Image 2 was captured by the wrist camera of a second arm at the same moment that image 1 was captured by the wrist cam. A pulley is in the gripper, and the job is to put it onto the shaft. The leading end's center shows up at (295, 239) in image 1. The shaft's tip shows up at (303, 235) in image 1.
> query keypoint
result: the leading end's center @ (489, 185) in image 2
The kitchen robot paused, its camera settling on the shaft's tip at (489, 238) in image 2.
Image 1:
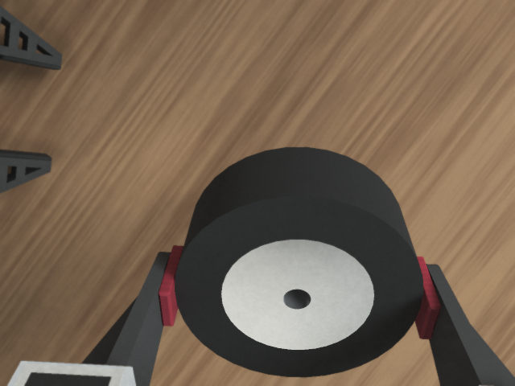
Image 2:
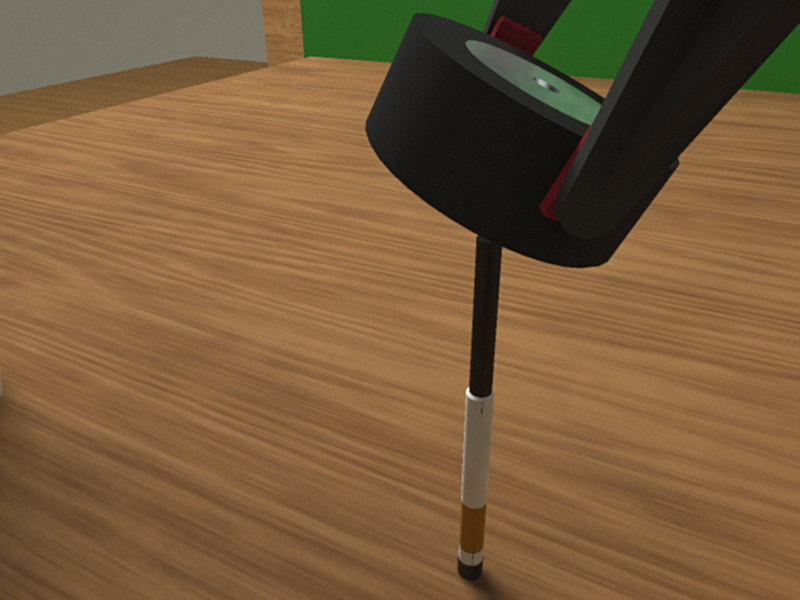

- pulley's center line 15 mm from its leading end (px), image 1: (296, 282)
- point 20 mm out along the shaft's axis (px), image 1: (319, 255)
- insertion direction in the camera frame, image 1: [-0.10, -0.15, 0.98]
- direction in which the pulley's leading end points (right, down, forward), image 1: [0.05, -0.55, 0.84]
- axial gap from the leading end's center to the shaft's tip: 12.5 mm
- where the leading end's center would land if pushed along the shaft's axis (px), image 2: (486, 247)
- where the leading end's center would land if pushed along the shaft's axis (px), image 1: (287, 228)
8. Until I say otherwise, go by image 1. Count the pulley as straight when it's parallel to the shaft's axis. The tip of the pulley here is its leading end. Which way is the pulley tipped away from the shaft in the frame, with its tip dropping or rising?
rising
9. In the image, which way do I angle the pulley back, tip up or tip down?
Tip down
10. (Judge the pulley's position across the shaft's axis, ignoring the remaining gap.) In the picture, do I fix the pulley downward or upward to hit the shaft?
Fix it downward in the picture.
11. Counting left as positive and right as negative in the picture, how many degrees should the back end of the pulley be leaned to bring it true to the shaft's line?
-8°
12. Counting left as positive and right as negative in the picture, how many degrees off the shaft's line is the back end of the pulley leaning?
8°
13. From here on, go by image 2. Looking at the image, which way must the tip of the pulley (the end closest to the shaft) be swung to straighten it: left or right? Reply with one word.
right
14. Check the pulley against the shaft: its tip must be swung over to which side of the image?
Right
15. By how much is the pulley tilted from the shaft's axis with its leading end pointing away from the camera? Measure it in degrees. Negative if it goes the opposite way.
0
